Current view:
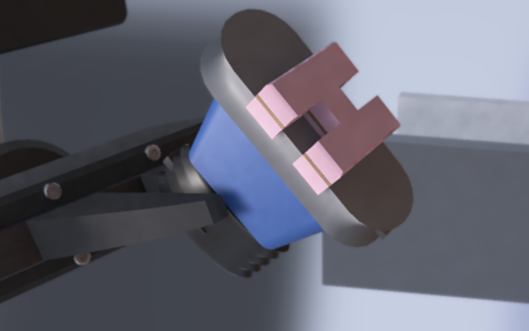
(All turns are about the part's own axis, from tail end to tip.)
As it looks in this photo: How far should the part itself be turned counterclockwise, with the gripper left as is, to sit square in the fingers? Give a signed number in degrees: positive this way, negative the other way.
-11

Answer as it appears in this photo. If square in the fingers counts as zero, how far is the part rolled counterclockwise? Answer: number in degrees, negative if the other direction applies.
+11
